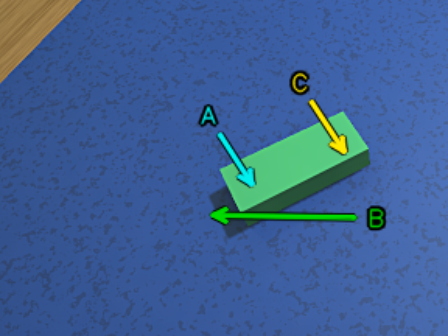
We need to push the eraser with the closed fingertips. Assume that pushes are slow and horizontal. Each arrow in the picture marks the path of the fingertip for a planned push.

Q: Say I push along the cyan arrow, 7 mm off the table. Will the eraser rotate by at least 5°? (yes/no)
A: yes
